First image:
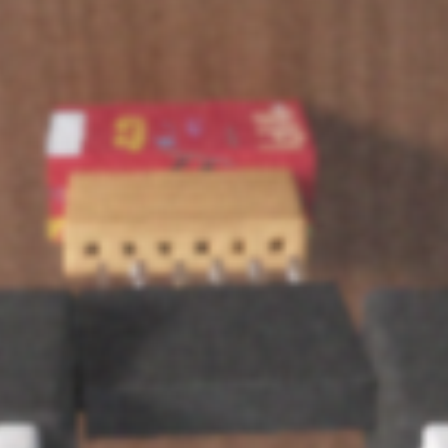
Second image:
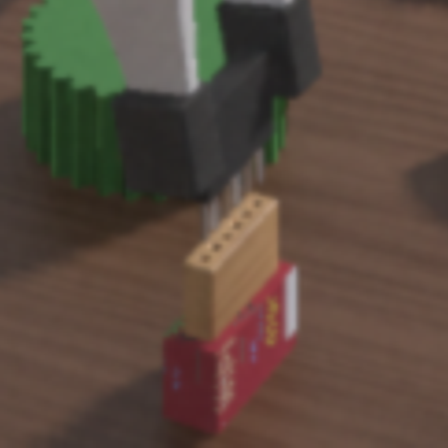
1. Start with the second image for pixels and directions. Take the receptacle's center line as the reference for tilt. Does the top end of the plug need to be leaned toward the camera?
No

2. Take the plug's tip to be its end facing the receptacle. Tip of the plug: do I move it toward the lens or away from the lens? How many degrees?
Toward the lens, 3°

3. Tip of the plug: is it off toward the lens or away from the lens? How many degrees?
Away from the lens, 3°

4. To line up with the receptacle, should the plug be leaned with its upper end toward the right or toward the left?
Its upper end should be leaned toward the right.

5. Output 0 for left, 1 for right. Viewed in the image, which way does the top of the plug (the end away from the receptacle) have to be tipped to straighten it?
1

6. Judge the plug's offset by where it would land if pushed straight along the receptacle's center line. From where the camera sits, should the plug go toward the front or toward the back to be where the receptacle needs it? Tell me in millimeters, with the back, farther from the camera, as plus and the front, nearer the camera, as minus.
+1.2 mm

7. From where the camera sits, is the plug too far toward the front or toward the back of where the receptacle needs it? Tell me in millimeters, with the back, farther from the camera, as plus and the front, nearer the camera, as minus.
-1.2 mm
